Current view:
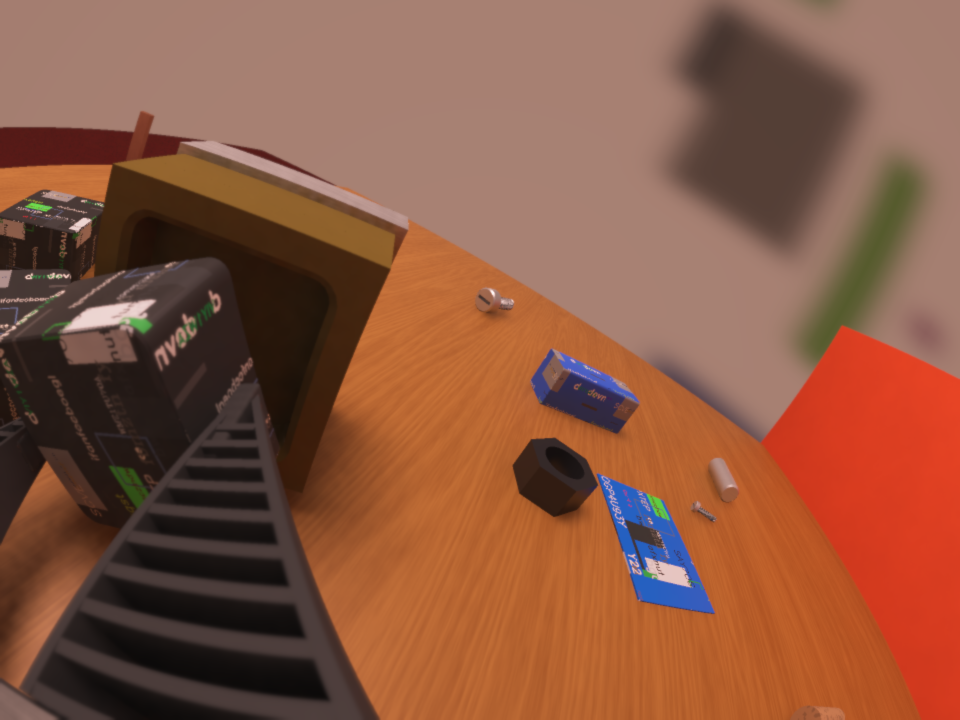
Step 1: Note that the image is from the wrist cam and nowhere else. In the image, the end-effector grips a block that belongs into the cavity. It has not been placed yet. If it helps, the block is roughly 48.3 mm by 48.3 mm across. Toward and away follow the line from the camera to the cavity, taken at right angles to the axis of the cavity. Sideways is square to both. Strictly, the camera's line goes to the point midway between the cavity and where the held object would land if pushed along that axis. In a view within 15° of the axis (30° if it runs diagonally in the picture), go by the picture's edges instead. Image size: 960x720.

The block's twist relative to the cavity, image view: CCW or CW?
CCW
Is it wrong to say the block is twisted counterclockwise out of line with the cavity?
No
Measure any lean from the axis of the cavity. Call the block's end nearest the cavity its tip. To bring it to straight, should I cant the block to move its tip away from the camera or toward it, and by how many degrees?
Tip away from the camera, 6.0°
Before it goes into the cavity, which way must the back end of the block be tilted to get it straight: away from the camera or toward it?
The back end must be tilted 6.0° toward the camera.
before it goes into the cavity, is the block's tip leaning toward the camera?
yes
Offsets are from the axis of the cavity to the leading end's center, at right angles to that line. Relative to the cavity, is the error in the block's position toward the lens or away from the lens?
Away from the lens
